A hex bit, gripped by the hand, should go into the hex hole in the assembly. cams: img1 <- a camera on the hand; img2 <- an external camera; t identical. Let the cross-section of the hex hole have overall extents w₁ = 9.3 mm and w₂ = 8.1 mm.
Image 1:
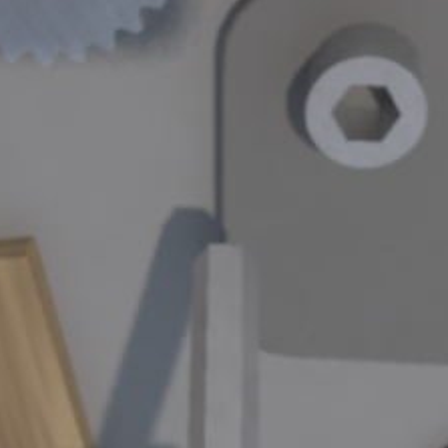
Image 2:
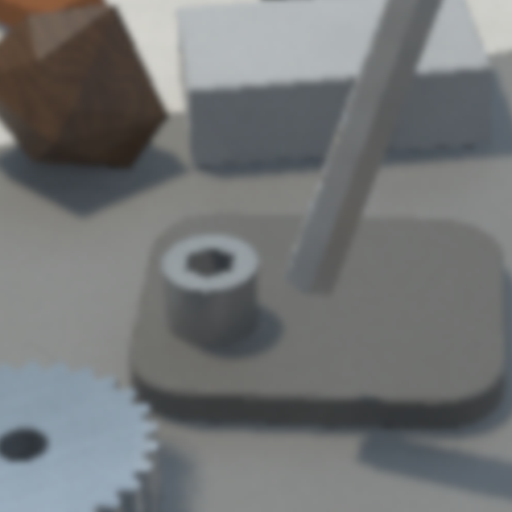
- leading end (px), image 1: (225, 259)
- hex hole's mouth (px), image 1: (366, 113)
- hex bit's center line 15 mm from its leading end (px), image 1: (224, 351)
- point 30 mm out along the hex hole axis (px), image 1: (367, 231)
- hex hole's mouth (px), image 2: (209, 262)
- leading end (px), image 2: (308, 283)
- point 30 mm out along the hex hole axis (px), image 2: (201, 106)
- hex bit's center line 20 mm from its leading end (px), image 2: (348, 176)
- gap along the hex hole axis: 9 mm
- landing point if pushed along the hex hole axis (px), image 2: (310, 329)
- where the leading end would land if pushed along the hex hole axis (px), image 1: (231, 226)
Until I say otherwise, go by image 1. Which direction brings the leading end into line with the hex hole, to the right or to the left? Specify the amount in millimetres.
17 mm right
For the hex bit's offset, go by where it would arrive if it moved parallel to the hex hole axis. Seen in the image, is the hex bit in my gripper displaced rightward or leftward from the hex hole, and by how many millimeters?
Leftward, 17 mm
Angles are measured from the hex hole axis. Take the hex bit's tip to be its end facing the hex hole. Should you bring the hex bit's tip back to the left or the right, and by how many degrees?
The right, 5°
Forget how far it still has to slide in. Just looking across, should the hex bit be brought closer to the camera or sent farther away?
closer
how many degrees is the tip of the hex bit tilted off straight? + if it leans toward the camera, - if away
+19°
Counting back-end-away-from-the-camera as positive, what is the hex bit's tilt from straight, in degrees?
19 degrees
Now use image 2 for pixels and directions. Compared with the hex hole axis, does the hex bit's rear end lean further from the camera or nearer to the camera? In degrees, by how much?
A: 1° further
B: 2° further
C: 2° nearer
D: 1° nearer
B
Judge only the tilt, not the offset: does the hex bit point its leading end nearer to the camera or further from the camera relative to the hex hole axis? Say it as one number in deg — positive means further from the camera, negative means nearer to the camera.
-2
